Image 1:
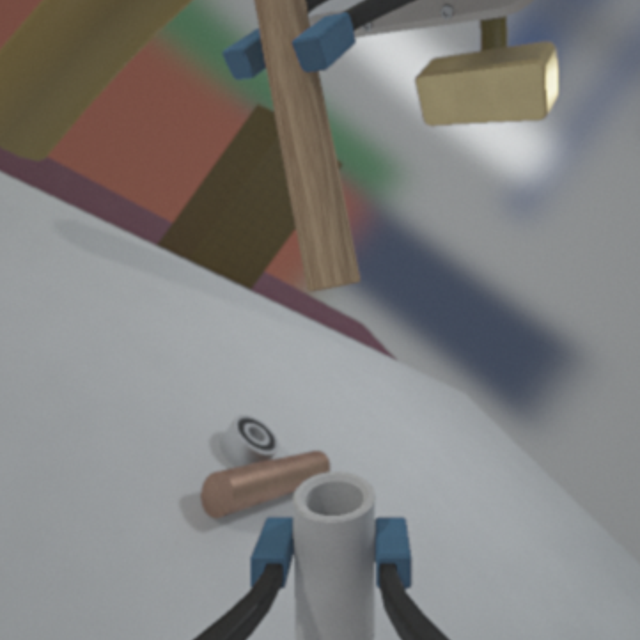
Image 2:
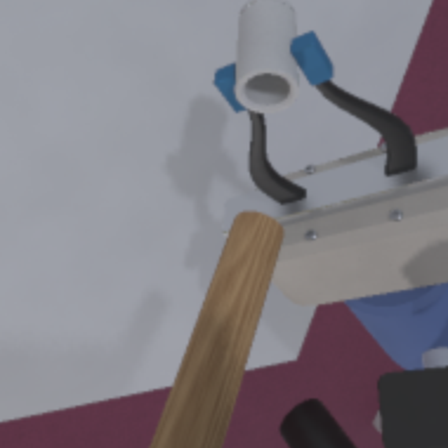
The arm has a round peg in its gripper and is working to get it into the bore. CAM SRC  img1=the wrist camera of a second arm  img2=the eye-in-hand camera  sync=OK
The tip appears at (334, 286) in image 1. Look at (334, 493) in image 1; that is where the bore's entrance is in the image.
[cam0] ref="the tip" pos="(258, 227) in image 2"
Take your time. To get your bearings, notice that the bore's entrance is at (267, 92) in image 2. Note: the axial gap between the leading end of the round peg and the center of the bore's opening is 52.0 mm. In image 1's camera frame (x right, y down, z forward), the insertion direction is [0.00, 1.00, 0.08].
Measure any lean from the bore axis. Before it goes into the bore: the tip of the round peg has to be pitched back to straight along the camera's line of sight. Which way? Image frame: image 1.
Away from the lens
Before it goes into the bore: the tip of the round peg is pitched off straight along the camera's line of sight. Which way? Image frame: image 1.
Toward the lens
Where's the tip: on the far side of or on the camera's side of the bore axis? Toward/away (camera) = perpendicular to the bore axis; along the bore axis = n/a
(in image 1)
far side
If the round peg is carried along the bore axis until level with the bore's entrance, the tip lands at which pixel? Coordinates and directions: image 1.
(335, 483)
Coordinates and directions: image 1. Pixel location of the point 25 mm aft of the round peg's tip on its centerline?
(316, 191)
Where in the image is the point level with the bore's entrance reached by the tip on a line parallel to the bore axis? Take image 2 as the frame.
(260, 84)
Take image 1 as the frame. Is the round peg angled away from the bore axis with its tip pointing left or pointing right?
right
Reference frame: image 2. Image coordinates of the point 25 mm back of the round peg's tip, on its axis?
(230, 314)
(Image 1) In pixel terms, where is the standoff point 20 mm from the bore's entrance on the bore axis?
(334, 416)
